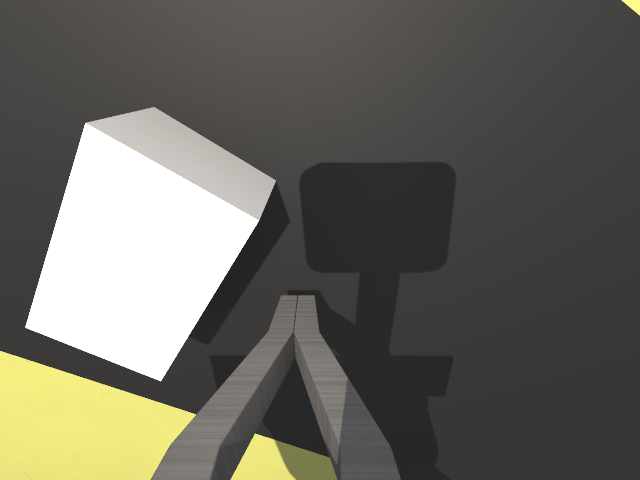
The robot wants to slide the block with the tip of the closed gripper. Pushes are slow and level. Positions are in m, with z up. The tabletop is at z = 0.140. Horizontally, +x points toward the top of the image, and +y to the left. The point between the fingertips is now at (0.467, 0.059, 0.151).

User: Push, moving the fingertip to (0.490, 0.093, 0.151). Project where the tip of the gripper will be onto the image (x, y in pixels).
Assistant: (197, 255)

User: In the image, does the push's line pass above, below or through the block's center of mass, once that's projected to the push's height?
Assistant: Through it

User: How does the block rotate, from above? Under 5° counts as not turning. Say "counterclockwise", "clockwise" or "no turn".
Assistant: no turn

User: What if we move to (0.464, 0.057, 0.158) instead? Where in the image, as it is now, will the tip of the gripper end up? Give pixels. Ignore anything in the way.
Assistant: (301, 326)

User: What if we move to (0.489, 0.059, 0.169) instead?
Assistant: (291, 287)

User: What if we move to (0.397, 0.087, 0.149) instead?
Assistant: (243, 421)
